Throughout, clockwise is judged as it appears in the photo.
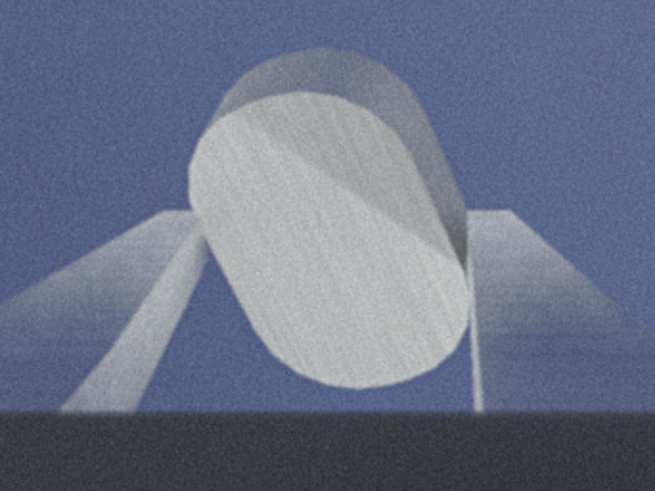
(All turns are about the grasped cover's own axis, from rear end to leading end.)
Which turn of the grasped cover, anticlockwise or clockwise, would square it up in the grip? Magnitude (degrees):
Clockwise, 22 degrees
